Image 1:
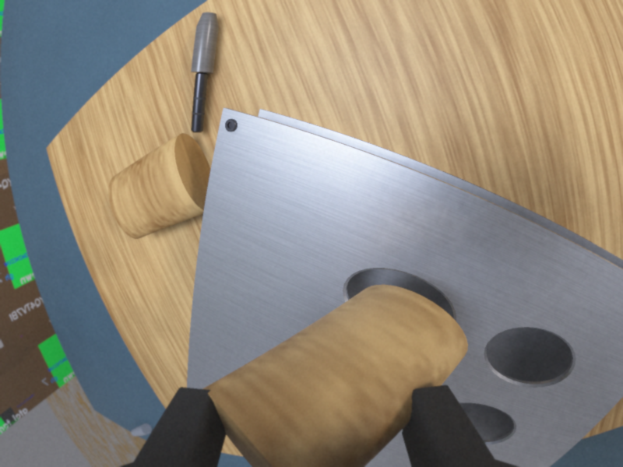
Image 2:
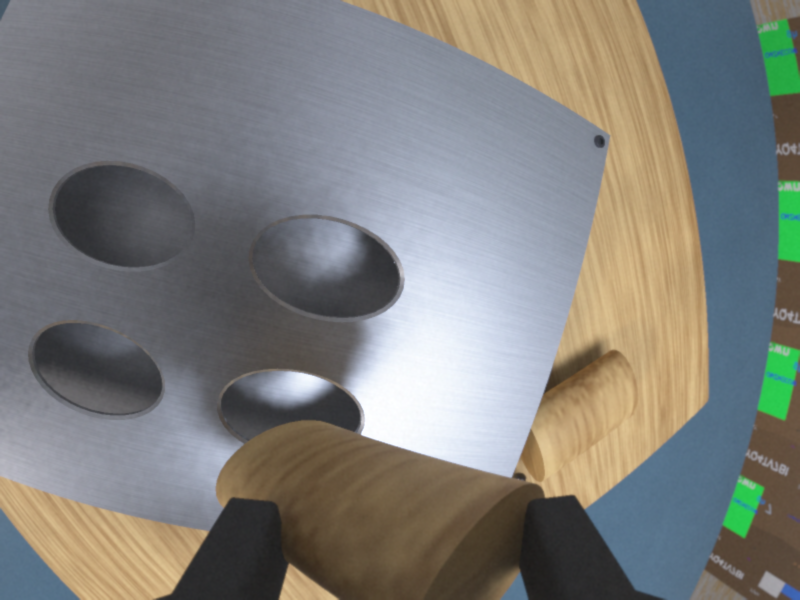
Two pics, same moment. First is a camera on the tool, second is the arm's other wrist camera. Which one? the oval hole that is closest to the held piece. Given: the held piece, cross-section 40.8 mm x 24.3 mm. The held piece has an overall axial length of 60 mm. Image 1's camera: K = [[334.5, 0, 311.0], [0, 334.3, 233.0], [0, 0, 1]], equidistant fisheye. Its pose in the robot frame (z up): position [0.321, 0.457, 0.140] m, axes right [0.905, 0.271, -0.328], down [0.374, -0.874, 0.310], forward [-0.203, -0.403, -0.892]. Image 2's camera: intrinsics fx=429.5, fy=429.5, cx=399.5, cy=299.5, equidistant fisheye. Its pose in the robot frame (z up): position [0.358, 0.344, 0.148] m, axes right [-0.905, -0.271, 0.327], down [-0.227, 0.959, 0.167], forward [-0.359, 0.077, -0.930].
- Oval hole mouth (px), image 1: (399, 307)
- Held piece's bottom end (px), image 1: (409, 323)
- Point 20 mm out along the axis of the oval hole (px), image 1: (393, 338)
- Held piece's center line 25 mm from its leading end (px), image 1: (356, 370)
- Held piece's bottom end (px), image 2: (286, 468)
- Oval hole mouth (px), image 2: (292, 416)
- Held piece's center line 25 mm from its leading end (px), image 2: (350, 502)
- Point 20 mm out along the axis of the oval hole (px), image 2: (301, 448)
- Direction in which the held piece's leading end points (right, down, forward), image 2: [-0.74, -0.01, 0.68]
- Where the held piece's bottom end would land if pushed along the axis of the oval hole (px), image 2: (280, 435)
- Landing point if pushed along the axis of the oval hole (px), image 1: (413, 294)
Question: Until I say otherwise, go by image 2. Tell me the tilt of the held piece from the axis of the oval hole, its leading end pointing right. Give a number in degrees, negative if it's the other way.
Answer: -29
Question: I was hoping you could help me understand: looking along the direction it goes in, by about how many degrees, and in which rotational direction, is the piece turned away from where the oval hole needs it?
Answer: 18° counterclockwise
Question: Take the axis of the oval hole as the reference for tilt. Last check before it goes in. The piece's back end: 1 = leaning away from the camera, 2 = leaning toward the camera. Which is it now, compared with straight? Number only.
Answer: 2
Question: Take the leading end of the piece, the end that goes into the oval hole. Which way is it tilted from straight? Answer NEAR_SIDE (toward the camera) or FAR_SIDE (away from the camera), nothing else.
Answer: FAR_SIDE
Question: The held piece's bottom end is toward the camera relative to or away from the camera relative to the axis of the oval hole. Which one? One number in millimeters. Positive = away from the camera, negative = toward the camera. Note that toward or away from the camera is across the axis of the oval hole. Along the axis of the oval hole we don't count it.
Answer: +5.6
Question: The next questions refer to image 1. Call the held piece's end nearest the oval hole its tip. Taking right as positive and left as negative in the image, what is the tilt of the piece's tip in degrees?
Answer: 28°
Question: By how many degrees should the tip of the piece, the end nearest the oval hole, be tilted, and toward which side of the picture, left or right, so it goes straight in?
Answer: 28° to the left
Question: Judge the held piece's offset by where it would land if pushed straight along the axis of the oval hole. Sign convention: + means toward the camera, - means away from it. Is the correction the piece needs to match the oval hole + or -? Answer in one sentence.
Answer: The correction is -.
